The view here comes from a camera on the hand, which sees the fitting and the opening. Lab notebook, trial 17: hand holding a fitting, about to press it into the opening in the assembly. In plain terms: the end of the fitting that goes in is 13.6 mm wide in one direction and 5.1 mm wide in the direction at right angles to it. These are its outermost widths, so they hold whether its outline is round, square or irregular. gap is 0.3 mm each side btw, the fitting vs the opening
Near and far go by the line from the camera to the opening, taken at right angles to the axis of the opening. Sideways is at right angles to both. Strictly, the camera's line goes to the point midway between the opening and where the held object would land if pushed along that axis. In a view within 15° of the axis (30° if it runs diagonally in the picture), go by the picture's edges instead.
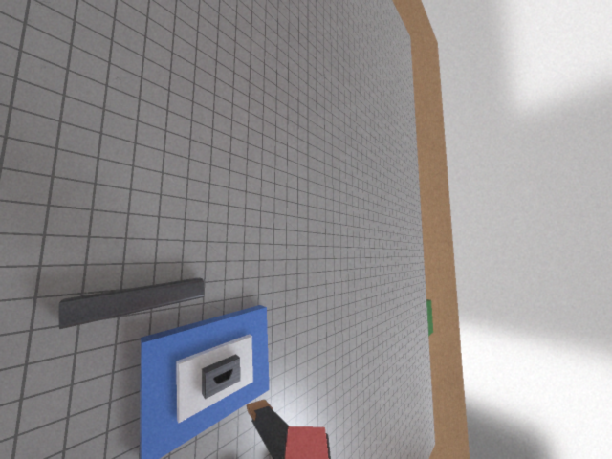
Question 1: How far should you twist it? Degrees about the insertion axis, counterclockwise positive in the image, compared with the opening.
+17
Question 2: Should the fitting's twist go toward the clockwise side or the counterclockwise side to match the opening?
counterclockwise
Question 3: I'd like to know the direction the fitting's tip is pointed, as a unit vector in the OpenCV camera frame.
[-0.68, 0.00, 0.73]
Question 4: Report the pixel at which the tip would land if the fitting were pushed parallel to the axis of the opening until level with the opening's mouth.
(227, 375)
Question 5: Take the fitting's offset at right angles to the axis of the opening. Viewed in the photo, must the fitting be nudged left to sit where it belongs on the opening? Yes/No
Yes
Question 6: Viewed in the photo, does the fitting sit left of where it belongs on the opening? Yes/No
No
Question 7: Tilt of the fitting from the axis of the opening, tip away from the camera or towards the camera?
towards
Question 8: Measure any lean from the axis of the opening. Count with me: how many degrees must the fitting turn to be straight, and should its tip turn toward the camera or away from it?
4 degrees, away from the camera.
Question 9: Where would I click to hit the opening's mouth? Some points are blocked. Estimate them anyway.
(223, 377)
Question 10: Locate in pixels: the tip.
(254, 405)
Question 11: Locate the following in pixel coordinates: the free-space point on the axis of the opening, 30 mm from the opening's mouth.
(241, 398)
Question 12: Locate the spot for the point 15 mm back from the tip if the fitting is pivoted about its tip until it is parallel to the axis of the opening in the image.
(267, 420)
